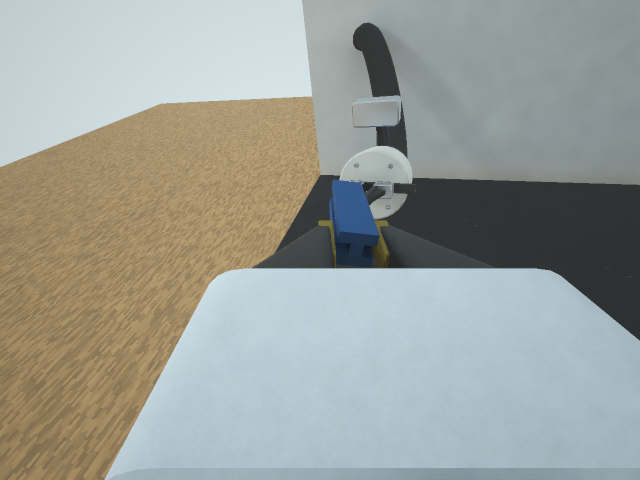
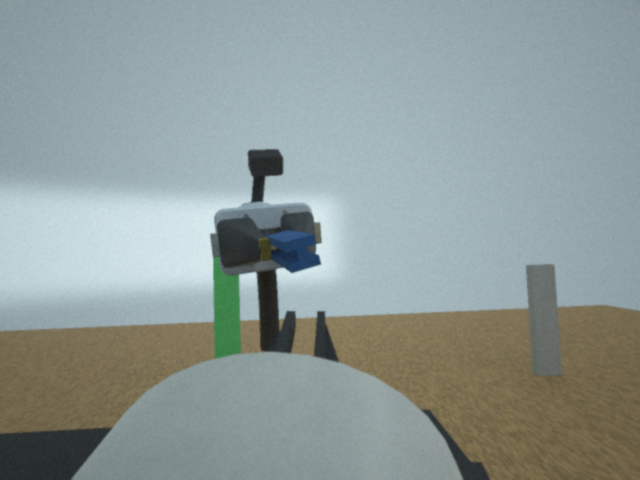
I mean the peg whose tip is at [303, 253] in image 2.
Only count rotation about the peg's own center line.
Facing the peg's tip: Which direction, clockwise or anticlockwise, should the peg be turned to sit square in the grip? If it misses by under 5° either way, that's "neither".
Clockwise
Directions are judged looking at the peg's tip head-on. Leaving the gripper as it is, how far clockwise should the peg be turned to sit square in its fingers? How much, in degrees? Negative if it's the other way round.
7.6
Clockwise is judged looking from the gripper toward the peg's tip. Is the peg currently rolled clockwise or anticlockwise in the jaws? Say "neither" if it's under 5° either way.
Clockwise
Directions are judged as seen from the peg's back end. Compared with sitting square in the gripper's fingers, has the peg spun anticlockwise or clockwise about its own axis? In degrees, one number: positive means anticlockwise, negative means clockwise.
-7.6
